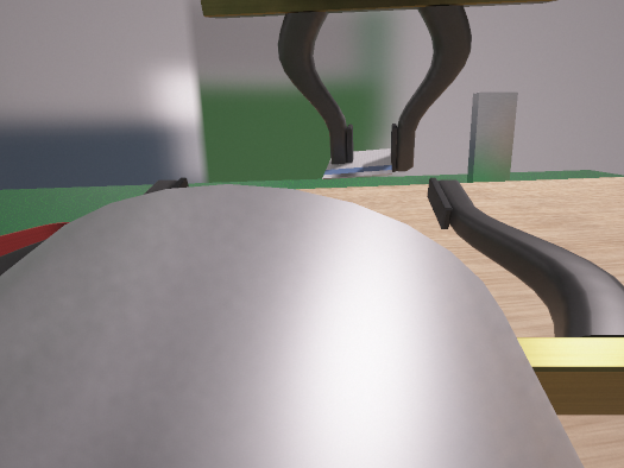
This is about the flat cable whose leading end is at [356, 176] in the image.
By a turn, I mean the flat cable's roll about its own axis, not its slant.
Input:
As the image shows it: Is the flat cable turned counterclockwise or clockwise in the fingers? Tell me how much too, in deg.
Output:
5° counterclockwise
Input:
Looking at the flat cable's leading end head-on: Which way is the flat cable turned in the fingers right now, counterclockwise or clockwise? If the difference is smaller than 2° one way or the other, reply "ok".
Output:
Counterclockwise
